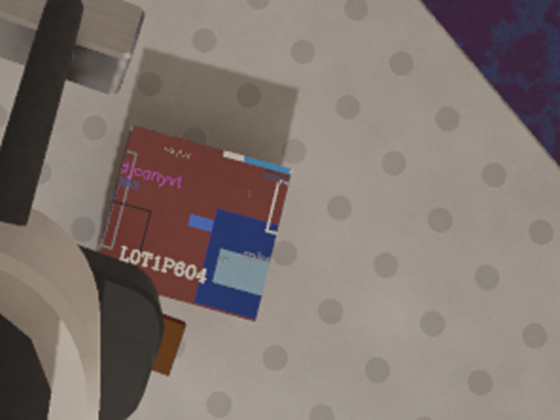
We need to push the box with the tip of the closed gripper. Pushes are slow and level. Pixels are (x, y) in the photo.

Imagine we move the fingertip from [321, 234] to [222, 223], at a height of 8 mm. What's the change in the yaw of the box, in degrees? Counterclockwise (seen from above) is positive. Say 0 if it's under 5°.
0
